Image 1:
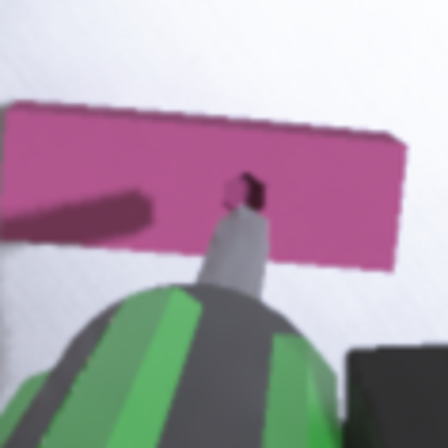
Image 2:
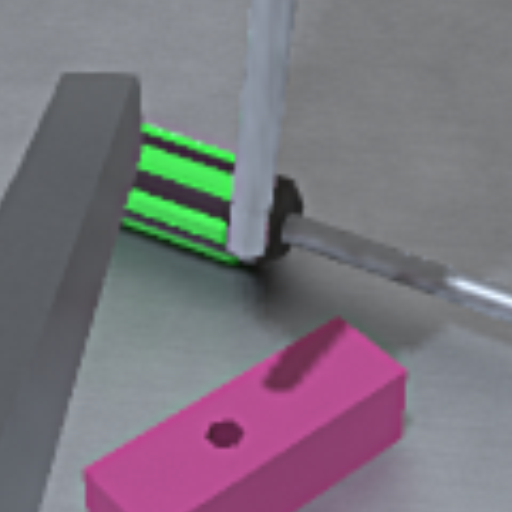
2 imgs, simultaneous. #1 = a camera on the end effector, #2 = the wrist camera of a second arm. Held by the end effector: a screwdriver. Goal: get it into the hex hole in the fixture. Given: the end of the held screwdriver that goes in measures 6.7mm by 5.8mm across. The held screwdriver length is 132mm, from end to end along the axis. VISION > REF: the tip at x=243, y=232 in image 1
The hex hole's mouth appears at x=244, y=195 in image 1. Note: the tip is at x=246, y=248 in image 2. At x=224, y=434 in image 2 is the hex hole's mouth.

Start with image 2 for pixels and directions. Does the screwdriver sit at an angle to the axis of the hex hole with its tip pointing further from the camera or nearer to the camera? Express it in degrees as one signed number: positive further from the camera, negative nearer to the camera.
-4
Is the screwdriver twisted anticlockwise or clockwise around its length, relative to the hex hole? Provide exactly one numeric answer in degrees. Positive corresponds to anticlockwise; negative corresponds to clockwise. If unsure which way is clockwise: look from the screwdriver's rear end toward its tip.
+7
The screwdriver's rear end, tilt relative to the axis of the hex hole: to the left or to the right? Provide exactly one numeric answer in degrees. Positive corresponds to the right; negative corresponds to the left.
+5
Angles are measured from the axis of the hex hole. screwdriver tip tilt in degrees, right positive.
-5
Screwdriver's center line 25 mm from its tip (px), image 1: x=233, y=271
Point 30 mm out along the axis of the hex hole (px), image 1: x=261, y=231
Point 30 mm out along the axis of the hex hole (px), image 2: x=223, y=311
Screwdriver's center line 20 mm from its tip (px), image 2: x=257, y=147
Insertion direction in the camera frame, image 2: [-0.04, 0.82, 0.57]
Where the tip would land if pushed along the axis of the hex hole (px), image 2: x=246, y=430
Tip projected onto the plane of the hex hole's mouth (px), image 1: x=222, y=181
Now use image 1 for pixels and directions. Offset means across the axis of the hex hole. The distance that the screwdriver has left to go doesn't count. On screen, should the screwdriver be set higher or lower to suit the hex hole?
lower
